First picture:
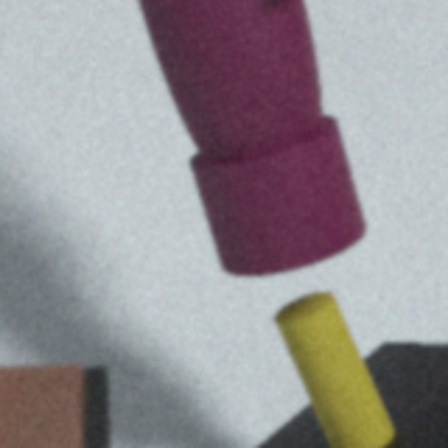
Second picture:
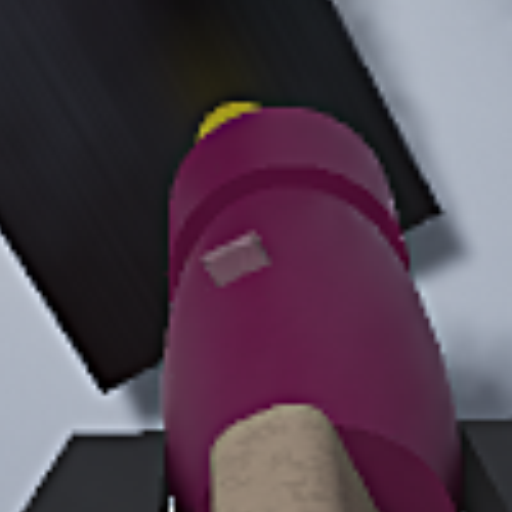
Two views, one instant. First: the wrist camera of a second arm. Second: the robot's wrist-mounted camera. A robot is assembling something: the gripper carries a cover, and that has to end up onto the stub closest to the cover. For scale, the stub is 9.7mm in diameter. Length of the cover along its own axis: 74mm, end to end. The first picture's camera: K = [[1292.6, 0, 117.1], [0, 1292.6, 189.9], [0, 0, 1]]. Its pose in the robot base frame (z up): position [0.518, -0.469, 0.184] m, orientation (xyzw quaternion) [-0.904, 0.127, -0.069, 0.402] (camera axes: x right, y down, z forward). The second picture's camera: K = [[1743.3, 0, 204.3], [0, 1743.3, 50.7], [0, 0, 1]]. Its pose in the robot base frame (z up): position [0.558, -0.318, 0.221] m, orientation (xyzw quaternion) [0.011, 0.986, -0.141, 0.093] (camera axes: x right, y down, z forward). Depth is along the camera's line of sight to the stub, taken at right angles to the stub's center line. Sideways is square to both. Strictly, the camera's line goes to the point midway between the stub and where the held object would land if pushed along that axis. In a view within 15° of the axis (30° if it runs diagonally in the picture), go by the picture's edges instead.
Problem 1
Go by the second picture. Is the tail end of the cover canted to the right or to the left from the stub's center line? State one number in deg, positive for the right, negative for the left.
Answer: -6

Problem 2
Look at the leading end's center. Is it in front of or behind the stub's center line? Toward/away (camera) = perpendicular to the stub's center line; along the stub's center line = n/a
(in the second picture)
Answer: in front

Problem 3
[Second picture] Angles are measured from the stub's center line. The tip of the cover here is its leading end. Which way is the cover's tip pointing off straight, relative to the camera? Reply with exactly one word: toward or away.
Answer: away

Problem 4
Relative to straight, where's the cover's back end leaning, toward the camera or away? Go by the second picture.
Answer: It's leaning toward the camera.
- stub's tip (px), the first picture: [303, 306]
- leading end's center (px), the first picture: [293, 248]
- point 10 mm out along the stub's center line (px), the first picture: [277, 246]
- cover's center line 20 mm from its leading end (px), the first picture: [254, 115]
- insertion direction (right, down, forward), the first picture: [0.41, 0.89, 0.19]
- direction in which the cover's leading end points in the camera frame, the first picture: [0.30, 0.93, 0.20]
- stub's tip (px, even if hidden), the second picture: [272, 222]
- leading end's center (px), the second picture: [279, 210]
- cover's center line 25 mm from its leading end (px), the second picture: [294, 322]
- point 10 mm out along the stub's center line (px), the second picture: [288, 262]
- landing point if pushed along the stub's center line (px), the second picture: [262, 170]
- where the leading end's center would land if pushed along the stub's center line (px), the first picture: [322, 312]

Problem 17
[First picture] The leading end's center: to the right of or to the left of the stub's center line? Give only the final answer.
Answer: right

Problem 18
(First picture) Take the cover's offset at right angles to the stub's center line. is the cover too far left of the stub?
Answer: no
